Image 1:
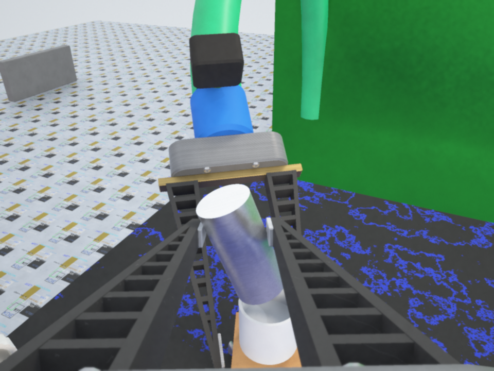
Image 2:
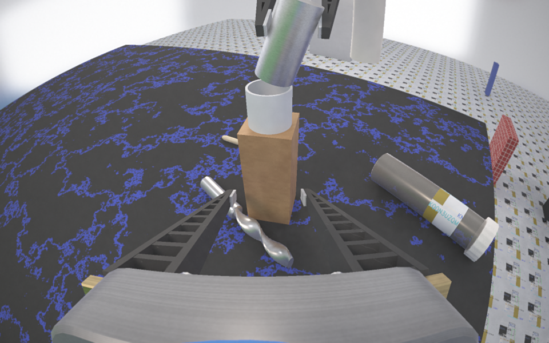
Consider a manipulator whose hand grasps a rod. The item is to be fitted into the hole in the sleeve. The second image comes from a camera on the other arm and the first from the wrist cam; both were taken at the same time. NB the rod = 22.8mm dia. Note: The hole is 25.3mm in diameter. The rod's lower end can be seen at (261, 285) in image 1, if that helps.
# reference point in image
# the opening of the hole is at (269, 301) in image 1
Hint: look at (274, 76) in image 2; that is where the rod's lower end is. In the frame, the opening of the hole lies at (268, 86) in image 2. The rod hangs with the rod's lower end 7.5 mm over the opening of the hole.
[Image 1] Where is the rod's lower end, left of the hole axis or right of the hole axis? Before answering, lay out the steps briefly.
Tip at (261, 285), hole at (269, 301)
Gap along the axis ≈ 7.5 mm
Pushed straight in, it lands at (261, 297)
Its miss has a component of 8.5 px left
Scale that way ≈ 2.2 px/mm
Offset = 8.5 / 2.2 = 3.9 mm
Answer: left

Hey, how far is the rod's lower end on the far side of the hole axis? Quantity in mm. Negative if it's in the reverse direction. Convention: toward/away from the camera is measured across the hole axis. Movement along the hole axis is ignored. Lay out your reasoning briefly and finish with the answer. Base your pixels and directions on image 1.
Image 1: tip at (261, 285), hole at (269, 301)
Image 2: tip at (274, 76), hole at (268, 86)
Let g be the gap along the axis, d the offset away from image 1's camera, and s the offset to the right in image 1
s ≈ -3.9 mm
In image 1 it looks 6.9 mm out along the axis: 0.7 g + 0.71 d + 0.01 s = 6.9
In image 2 it looks 5.7 mm out along the axis: 0.92 g - 0.37 d + 0.1 s = 5.7
Solving: g = 7.6 mm, d = 2.3 mm
Answer: 2.3

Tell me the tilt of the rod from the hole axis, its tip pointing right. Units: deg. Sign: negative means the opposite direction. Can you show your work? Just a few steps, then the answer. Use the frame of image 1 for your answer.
Tip at (261, 285)
30 mm back along its center line: (237, 233)
If it were straight, that would be at (262, 230)
The difference has a component of 24.3 px left
At about 2.42 px/mm, that's 24.3 / 2.42 = 10.0 mm
Its top leans asin(10.0 / 30) = 19° that way, so its tip points right
Answer: 19
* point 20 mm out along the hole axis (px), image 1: (270, 267)
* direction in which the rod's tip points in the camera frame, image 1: [0.34, 0.82, 0.46]
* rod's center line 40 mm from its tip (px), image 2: (298, 11)
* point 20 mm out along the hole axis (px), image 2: (267, 54)
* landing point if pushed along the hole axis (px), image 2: (274, 88)
